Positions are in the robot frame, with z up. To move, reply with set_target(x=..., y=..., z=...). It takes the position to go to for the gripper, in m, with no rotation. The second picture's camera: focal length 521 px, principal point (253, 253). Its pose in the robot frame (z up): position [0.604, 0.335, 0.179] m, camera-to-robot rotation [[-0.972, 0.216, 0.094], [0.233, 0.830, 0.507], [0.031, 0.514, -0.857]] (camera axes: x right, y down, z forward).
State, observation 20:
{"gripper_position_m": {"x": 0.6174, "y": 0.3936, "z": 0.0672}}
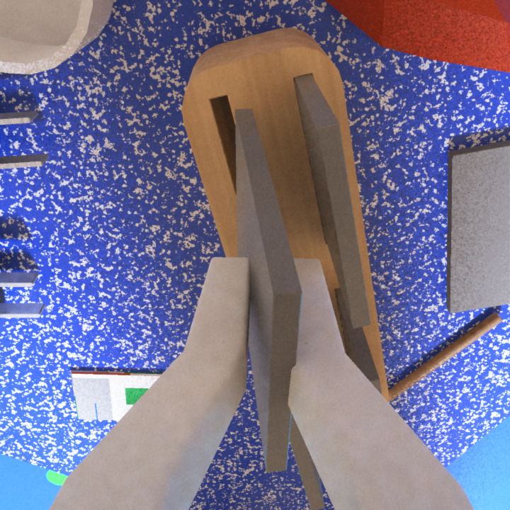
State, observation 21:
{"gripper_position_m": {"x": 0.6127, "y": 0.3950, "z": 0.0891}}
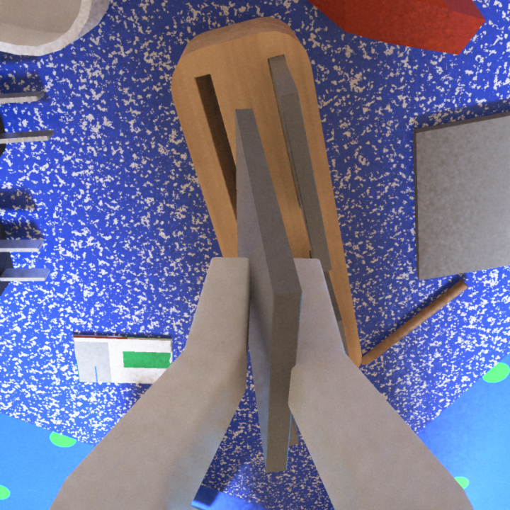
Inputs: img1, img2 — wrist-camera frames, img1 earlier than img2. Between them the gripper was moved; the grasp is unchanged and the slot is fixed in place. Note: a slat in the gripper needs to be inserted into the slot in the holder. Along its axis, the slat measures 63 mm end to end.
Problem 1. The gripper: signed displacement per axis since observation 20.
{"x": -0.0047, "y": 0.0014, "z": 0.0219}

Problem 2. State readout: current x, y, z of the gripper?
{"x": 0.6127, "y": 0.3950, "z": 0.0891}

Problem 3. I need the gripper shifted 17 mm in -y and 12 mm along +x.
set_target(x=0.6247, y=0.3780, z=0.0891)
